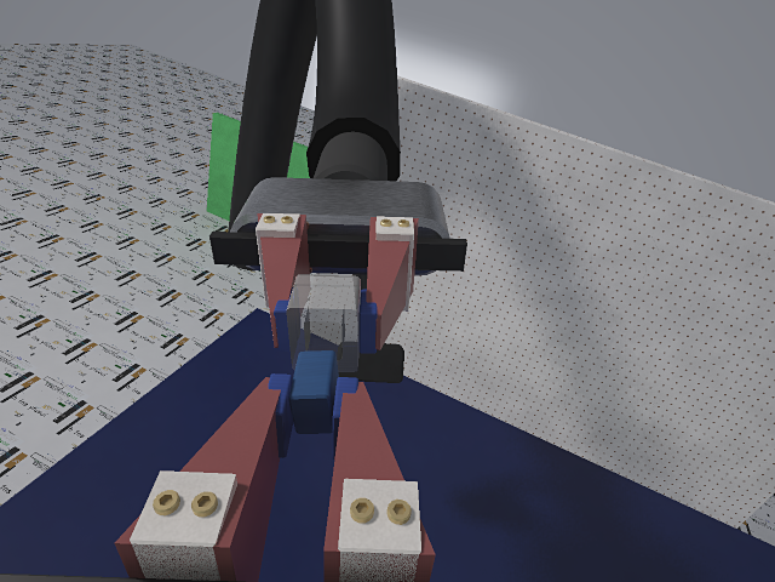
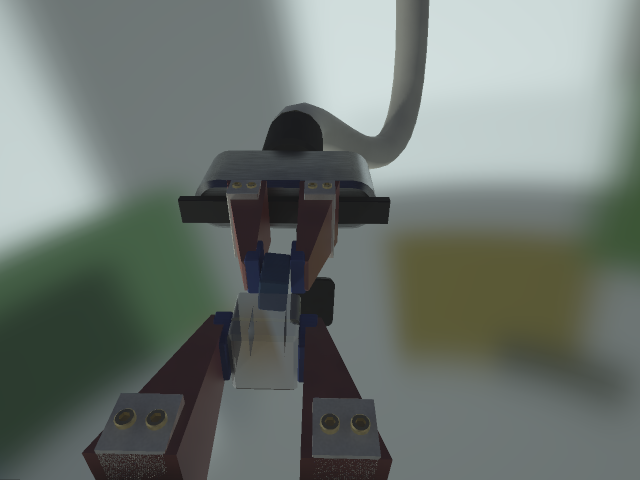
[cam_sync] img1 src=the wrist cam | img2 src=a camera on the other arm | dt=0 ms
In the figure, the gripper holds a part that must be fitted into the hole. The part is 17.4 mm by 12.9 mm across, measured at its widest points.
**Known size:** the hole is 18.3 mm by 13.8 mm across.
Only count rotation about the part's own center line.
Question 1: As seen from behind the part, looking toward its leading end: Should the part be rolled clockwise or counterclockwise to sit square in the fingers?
clockwise
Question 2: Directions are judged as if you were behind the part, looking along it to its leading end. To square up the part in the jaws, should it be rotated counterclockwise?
no
